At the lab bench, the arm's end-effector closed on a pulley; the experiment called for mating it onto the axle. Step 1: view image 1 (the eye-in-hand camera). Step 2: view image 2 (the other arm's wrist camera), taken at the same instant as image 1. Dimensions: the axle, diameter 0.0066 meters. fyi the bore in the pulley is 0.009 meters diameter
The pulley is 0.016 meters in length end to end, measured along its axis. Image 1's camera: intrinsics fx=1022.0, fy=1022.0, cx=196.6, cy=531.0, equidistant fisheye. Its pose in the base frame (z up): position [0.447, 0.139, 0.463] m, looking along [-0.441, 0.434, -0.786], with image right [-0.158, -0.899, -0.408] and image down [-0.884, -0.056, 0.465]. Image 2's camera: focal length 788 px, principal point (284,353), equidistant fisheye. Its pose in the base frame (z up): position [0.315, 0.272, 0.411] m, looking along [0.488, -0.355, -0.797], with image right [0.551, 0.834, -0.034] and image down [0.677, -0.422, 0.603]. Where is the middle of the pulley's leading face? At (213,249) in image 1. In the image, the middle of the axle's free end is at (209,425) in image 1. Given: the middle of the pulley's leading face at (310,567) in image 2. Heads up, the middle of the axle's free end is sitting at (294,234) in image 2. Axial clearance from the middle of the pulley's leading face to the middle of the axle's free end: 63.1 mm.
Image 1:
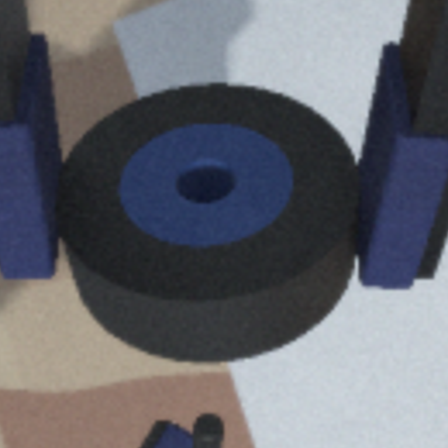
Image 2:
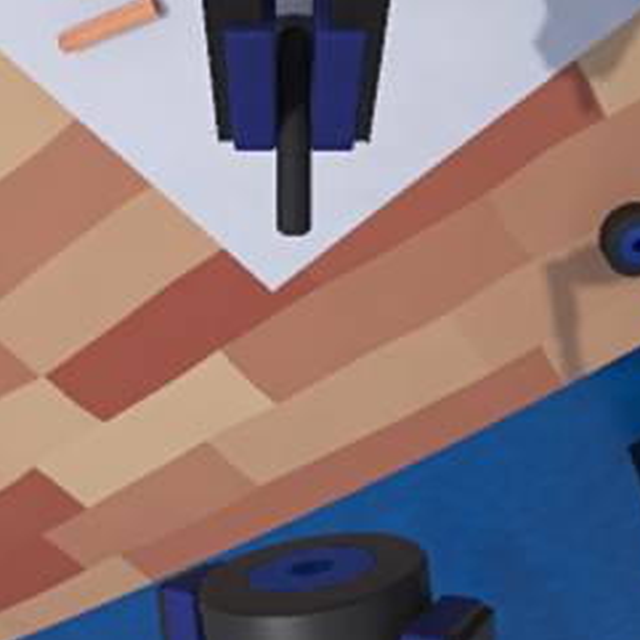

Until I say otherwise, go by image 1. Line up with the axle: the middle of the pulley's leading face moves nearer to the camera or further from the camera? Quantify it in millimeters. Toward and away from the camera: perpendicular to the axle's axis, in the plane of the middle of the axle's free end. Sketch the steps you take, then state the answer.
Image 1: leading end at (213,249), axle at (209,425)
Image 2: leading end at (310,567), axle at (294,234)
Let g be the gap along the axis, d the offset away from image 1's camera, and s the offset to the right in image 1
s ≈ -1.1 mm
In image 1 it looks 27.8 mm out along the axis: 0.37 g + 0.93 d + 0.01 s = 27.8
In image 2 it looks 62.7 mm out along the axis: 0.98 g + 0.15 d + 0.09 s = 62.7
Solving: g = 63.4 mm, d = 4.7 mm
So: nearer, 4.7 mm
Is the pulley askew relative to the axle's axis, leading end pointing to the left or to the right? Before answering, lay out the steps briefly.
Leading end at (213,249)
10 mm back along its center line: (208,206)
If it were straight, that would be at (215,214)
The difference has a component of 7.2 px to the left
At about 6.73 px/mm, that's 7.2 / 6.73 = 1.1 mm
Its back end leans asin(1.1 / 10) = 6° that way, so its leading end points to the right
So: right
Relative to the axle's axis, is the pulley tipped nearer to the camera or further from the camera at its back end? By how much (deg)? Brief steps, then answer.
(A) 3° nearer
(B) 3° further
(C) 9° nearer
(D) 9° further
If it were straight, the pulley would be seen about 32° from end-on
It's seen about 41° from end-on
Its back end leans 41 - 32 = 9° further from the camera, so its leading end points nearer to the camera
So: D
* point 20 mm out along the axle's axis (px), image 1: (211,387)
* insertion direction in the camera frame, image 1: [-0.01, 0.28, 0.96]
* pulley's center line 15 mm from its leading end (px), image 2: (323,637)
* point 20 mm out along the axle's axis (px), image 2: (294,341)
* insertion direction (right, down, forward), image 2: [0.00, -1.00, 0.02]
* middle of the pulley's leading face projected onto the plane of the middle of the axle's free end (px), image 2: (311,237)
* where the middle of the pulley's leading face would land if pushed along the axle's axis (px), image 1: (205,405)
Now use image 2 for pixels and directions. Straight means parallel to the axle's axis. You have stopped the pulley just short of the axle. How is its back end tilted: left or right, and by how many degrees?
Right, 10°
